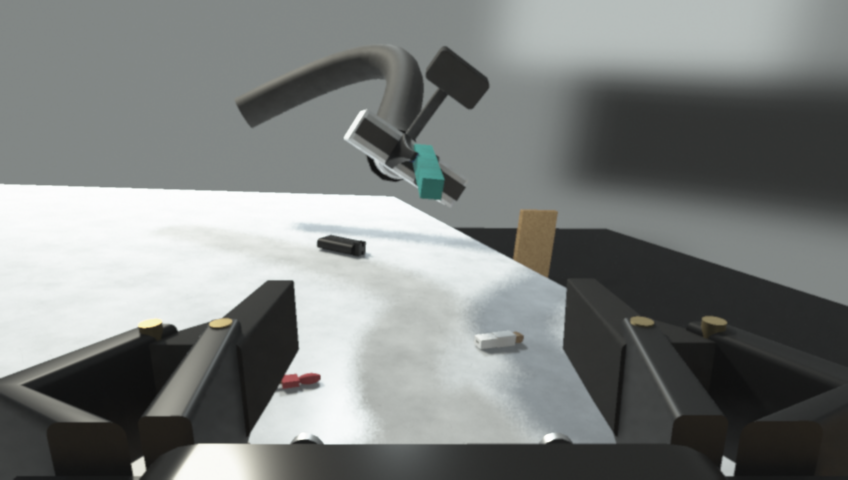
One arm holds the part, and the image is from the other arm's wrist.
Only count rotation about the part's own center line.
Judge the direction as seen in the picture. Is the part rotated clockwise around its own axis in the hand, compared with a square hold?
no
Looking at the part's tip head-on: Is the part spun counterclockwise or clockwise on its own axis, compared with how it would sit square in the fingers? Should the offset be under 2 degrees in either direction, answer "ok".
counterclockwise
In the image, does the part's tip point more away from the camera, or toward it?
toward
